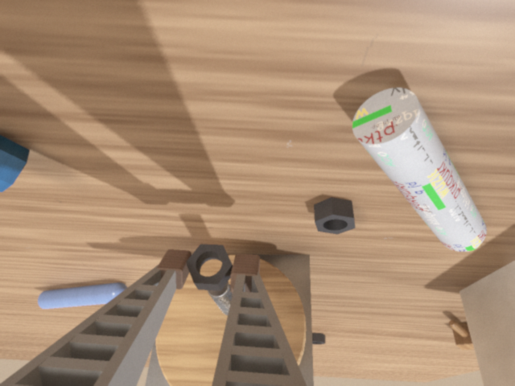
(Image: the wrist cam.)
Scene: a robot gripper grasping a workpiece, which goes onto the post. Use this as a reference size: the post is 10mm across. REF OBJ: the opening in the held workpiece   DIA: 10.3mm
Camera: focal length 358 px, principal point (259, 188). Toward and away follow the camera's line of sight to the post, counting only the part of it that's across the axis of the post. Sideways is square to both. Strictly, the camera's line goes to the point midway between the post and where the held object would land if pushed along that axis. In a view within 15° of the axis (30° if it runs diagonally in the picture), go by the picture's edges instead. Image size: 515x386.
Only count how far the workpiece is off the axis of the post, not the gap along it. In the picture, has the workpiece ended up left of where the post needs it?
No
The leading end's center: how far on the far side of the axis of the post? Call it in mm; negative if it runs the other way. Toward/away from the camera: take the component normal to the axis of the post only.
+1.8
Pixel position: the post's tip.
(217, 285)
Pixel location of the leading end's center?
(212, 271)
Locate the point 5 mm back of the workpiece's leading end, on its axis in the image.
(210, 266)
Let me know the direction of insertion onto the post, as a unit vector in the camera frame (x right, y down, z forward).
[0.10, 0.55, 0.83]
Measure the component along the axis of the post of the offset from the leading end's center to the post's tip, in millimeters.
11.7
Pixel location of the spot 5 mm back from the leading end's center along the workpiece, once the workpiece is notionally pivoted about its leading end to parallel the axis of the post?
(209, 266)
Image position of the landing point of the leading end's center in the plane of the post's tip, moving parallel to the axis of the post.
(218, 280)
